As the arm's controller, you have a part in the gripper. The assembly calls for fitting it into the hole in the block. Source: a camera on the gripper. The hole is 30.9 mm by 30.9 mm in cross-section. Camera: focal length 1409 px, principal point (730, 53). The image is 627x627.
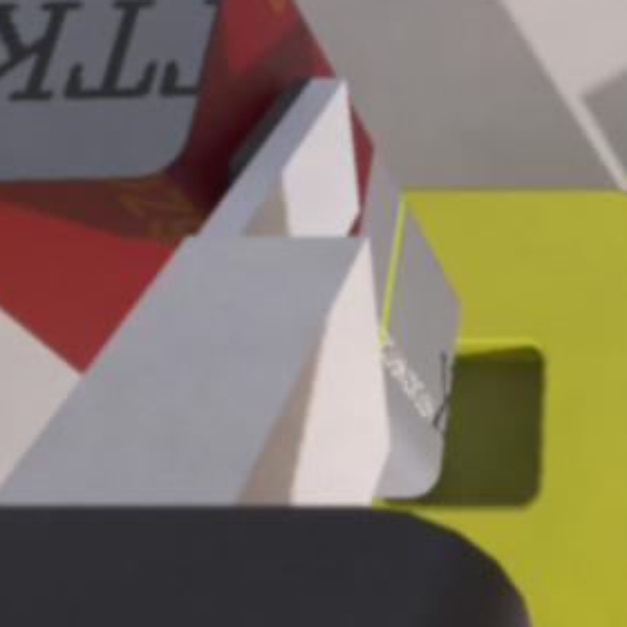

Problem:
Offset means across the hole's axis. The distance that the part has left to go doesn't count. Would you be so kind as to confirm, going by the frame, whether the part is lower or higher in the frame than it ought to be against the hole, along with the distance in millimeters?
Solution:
Lower, 0.8 mm
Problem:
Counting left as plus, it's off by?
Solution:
1.1 mm
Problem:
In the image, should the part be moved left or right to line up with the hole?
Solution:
Right
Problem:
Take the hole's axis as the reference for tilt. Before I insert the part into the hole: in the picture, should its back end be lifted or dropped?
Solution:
Dropped
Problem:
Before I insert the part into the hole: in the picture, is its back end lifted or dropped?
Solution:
Lifted
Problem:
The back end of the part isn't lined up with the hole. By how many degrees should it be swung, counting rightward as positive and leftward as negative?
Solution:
+3.8°
